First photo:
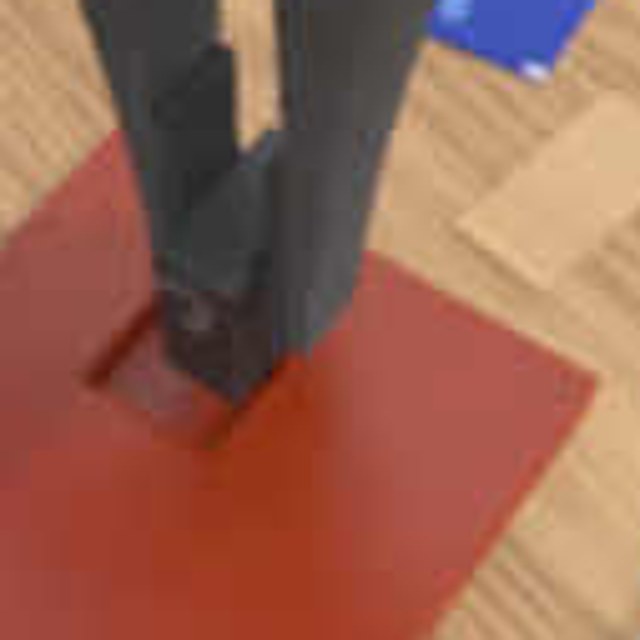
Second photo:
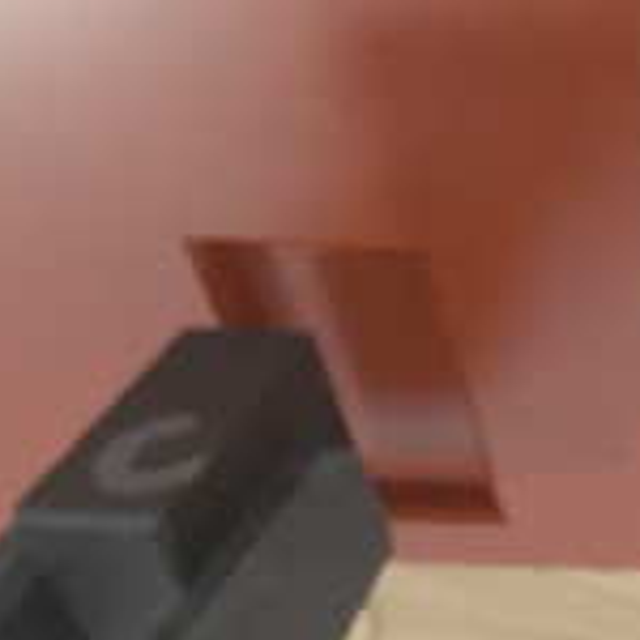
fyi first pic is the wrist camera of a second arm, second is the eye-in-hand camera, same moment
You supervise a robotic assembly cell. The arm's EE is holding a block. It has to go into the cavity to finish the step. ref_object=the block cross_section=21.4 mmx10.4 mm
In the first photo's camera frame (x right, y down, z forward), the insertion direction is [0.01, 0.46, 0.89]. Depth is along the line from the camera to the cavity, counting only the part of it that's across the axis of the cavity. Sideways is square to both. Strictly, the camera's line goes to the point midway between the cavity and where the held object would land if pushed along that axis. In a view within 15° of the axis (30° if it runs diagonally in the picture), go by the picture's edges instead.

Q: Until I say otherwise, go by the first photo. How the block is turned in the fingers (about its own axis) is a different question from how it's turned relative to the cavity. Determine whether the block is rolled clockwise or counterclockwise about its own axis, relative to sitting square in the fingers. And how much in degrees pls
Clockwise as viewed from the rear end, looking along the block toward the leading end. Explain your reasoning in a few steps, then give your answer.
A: Across its leading end, its midline runs from (224, 309) to (283, 344)
Square in the fingers, that would run from (224, 309) to (284, 344)
So it's rolled about 1° clockwise
Final answer: clockwise, 1°

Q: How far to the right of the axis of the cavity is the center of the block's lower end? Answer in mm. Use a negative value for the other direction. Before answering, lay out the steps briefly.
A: Leading end at (254, 326), cavity at (216, 330)
Gap along the axis ≈ 3.0 mm
Pushed straight in, it lands at (254, 339)
Its miss has a component of 37.2 px right
Scale that way ≈ 8.15 px/mm
Offset = 37.2 / 8.15 = 4.6 mm
Final answer: 4.6

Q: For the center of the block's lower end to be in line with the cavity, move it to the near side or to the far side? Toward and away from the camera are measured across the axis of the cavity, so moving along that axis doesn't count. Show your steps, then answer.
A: The first photo: leading end at (254, 326), cavity at (216, 330)
The second photo: leading end at (296, 426), cavity at (358, 393)
Let g be the gap along the axis, d the offset away from the first photo's camera, and s the offset to the right in the first photo
s ≈ 4.6 mm
In the first photo it looks 0.1 mm out along the axis: 0.54 g + 0.84 d - 0.02 s = 0.1
In the second photo it looks -2.5 mm across the axis (right is positive): 0.98 d - 0.19 s = -2.5
Solving: g = 2.9 mm, d = -1.7 mm
Final answer: far side
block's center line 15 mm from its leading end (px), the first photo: (251, 254)
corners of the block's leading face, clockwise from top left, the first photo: (272, 254), (330, 288), (235, 402), (175, 365)
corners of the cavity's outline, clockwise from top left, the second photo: (197, 247), (414, 255), (495, 517), (310, 510)
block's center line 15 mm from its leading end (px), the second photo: (207, 544)
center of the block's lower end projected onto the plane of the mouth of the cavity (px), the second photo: (311, 405)
